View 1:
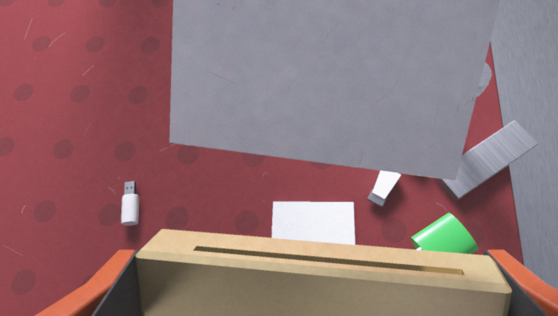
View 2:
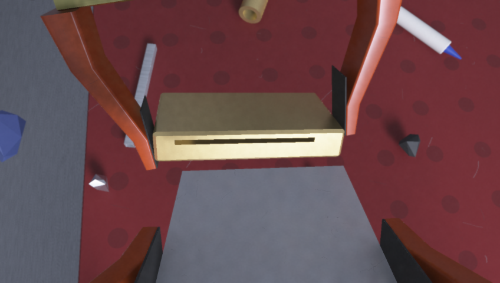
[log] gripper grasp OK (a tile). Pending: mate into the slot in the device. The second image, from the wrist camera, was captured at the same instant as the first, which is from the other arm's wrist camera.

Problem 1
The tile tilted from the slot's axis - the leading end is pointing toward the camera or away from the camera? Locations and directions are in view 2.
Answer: away

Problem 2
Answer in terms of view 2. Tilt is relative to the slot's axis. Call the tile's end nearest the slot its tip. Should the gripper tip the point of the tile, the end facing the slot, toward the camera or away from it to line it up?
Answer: Toward the camera

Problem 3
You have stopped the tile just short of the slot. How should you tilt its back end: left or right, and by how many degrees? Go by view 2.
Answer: Right, 6.0°

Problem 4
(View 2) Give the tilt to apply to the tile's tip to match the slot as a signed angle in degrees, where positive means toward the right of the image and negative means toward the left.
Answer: -6.0°

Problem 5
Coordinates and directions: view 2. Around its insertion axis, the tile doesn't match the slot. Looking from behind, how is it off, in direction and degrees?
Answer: Counter-clockwise by 4.3°

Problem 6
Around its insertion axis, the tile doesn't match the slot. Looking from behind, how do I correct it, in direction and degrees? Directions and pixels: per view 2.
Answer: Clockwise by 4.3°
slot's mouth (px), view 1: (321, 259)
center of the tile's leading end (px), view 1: (309, 160)
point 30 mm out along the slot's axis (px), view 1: (324, 141)
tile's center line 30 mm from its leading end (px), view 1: (327, 23)
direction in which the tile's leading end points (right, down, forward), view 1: [-0.10, 0.95, 0.30]
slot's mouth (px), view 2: (246, 141)
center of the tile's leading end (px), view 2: (263, 170)
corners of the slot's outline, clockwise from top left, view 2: (175, 140), (314, 137), (313, 142), (175, 145)
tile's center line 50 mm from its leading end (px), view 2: (273, 265)
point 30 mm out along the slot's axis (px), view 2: (256, 177)
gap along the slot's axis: 25.4 mm
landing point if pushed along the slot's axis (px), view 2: (254, 140)
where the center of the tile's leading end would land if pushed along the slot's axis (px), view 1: (307, 258)

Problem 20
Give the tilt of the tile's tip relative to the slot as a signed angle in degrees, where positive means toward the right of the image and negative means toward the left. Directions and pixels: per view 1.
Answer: -6.3°

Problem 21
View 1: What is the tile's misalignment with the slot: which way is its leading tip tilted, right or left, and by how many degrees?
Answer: Left, 6.3 degrees
